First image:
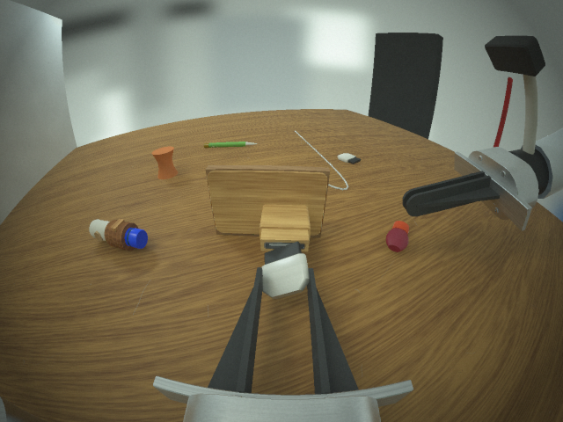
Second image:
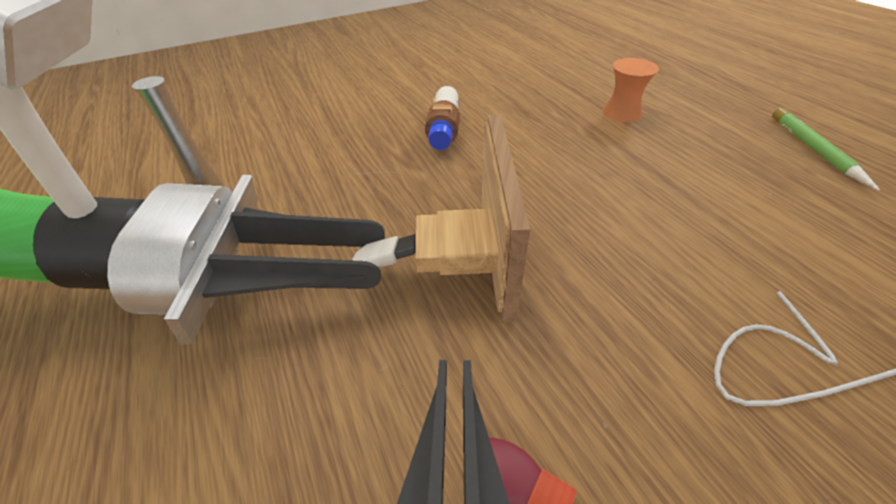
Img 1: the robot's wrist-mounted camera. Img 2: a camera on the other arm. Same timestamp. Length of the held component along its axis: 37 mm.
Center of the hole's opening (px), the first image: (284, 245)
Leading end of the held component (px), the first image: (281, 248)
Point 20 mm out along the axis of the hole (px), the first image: (284, 266)
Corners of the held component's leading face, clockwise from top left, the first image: (263, 253), (298, 240), (300, 243), (266, 255)
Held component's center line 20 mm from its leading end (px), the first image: (284, 272)
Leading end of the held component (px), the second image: (416, 243)
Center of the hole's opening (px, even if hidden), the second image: (416, 243)
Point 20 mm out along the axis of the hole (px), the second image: (381, 244)
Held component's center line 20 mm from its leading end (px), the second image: (383, 252)
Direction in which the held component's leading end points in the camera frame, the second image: [0.96, -0.27, -0.06]
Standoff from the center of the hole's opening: 0.7 mm
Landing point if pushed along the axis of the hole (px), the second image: (417, 243)
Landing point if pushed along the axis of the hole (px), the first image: (281, 248)

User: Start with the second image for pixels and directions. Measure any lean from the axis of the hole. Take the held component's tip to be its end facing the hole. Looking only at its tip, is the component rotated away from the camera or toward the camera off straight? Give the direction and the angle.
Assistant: Toward the camera, 4°

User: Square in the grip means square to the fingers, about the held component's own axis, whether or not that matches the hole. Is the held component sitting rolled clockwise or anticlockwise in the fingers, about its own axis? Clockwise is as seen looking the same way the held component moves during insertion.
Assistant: Anticlockwise

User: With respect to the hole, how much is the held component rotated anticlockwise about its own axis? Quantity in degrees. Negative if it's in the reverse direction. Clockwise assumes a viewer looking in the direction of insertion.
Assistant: 28

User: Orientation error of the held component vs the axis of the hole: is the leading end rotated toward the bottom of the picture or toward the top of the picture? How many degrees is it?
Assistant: 13° up

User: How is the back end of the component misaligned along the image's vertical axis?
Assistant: Tilted down

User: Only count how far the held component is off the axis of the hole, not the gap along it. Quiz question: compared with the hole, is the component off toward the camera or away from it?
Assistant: Away from it

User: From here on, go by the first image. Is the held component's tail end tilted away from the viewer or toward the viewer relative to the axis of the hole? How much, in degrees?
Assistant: 12° away

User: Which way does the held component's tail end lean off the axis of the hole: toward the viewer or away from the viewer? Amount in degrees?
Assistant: 12° away
